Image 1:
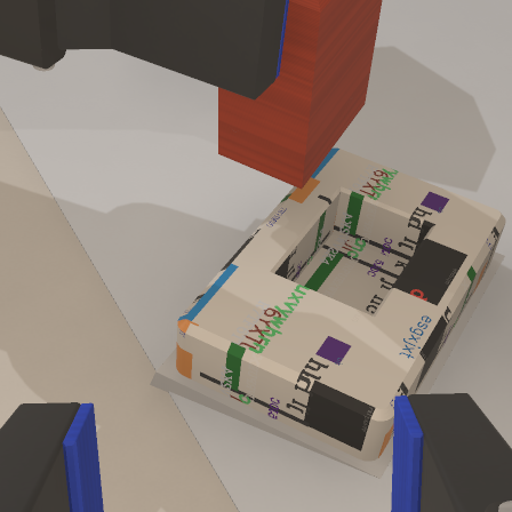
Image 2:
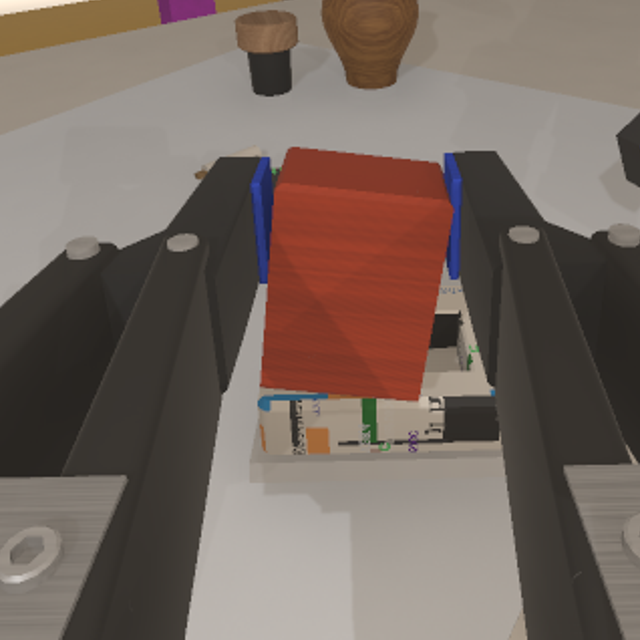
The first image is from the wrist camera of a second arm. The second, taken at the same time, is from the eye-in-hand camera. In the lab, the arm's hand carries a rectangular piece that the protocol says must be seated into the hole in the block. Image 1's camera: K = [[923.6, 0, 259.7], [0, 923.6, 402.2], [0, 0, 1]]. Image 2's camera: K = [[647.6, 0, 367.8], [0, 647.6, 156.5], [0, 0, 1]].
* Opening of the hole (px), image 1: [356, 247]
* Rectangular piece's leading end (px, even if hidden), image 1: [293, 132]
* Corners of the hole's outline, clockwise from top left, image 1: [341, 188], [432, 225], [373, 313], [274, 270]
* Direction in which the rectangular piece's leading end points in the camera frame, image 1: [-0.04, 0.53, 0.85]
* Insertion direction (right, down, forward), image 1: [-0.09, 0.64, 0.77]
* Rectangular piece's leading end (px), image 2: [340, 364]
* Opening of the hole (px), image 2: [397, 340]
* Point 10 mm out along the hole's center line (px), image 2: [397, 310]
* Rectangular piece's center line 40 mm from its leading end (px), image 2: [360, 212]
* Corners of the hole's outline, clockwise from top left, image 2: [332, 314], [457, 311], [471, 369], [328, 372]
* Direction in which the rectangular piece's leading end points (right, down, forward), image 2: [-0.12, 0.93, 0.35]
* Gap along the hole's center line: 14 mm
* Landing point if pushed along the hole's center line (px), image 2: [343, 410]
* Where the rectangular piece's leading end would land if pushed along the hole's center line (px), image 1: [286, 178]
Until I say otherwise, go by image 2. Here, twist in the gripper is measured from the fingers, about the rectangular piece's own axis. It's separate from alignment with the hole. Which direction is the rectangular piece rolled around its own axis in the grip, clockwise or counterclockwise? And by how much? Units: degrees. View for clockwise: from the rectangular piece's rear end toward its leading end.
Counterclockwise, 0.1°
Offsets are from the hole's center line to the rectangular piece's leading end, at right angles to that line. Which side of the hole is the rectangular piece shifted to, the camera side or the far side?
The camera side, 27 mm.
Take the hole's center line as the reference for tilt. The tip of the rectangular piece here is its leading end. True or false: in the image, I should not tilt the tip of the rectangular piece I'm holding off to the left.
True
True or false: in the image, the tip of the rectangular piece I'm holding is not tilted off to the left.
False
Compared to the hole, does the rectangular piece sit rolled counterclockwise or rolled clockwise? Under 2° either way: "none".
none
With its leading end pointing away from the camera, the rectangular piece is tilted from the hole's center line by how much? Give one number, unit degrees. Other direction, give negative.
-1.0
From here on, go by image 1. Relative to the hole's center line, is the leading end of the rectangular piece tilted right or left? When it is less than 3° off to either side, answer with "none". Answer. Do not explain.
none
